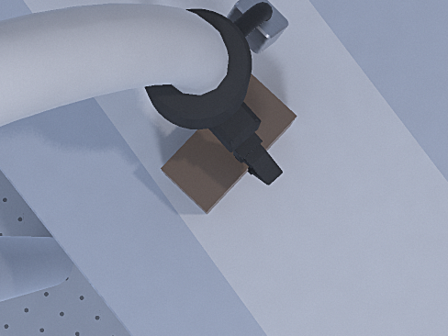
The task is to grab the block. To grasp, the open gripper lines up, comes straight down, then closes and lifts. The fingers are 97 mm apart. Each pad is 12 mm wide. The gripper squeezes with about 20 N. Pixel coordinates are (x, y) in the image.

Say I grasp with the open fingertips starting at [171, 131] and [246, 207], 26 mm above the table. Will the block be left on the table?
No
